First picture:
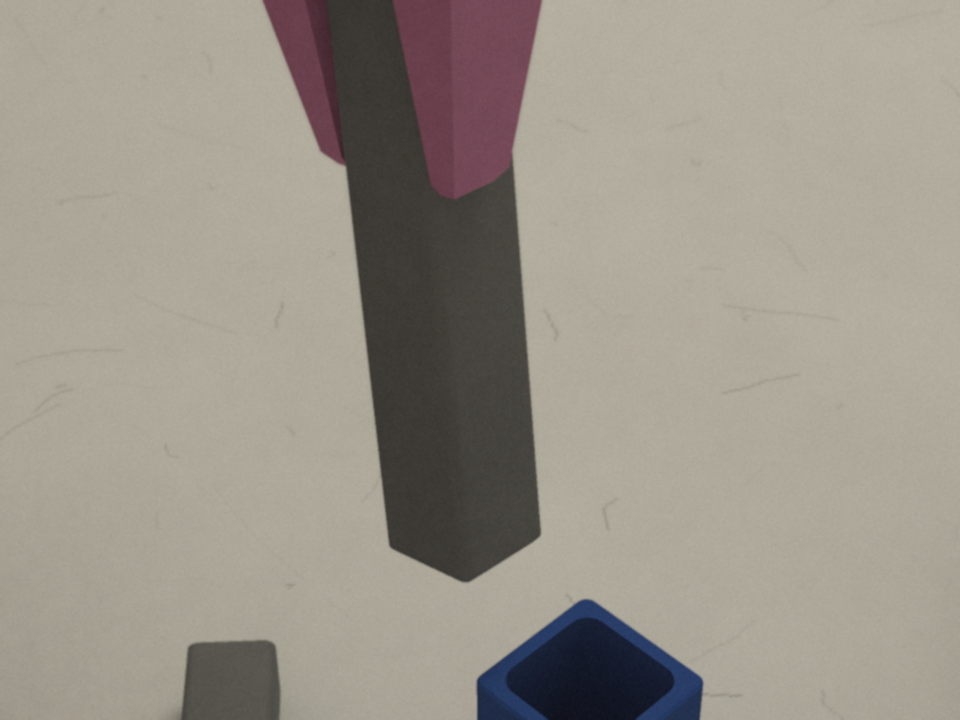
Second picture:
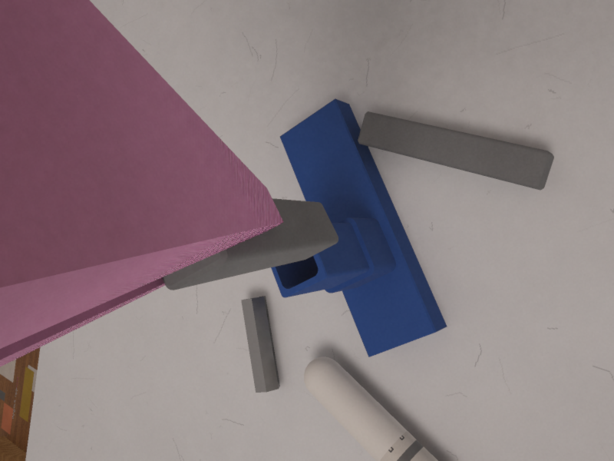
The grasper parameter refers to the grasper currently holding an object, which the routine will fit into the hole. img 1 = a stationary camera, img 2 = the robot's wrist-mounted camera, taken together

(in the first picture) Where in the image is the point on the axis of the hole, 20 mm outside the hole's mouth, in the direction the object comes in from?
(594,568)
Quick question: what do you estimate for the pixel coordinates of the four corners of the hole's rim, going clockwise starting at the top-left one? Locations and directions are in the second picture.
(268,249), (303,230), (320,273), (284,291)
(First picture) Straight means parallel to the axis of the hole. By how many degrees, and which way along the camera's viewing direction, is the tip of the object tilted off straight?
13° toward the camera
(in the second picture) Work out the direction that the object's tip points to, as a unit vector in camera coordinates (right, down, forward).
[0.32, -0.03, 0.95]
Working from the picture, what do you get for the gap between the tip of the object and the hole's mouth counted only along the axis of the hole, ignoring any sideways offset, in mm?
13 mm
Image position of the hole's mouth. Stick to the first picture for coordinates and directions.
(589,680)
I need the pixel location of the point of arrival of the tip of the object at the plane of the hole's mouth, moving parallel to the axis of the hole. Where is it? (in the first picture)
(466,615)
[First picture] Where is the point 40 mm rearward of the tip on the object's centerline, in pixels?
(438,253)
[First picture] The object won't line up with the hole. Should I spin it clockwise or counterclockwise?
Spin it 2° clockwise.
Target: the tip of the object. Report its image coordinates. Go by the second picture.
(311,231)
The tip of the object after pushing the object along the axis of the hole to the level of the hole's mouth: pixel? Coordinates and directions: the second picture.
(331,230)
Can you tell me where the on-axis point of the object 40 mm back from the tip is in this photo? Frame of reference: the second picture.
(262,235)
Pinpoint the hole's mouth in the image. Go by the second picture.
(293,261)
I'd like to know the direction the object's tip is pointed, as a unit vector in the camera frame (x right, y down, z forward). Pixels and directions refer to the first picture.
[0.07, 0.89, 0.45]
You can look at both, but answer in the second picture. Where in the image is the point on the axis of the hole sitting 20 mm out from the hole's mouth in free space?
(259,264)
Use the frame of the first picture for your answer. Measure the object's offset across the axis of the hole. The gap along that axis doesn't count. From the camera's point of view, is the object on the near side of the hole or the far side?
The far side.
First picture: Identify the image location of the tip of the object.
(465,545)
